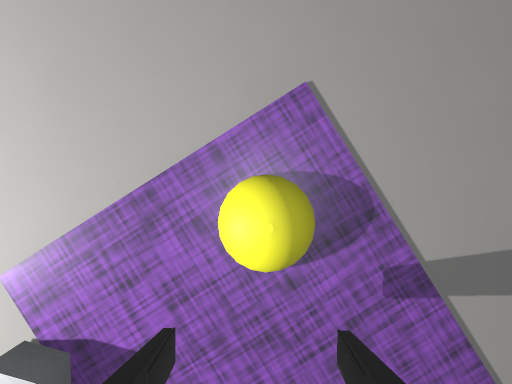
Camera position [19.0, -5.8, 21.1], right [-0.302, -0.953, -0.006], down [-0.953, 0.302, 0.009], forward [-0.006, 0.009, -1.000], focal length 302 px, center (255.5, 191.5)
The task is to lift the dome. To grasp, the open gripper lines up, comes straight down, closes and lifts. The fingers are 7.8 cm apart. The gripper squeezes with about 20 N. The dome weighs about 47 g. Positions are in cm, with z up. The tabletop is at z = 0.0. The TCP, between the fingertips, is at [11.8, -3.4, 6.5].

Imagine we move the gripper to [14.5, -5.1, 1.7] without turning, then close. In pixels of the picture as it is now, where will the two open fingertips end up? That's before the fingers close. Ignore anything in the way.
[208, 259] and [329, 261]

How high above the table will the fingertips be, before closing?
1.7 cm

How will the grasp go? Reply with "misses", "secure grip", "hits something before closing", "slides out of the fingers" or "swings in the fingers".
slides out of the fingers
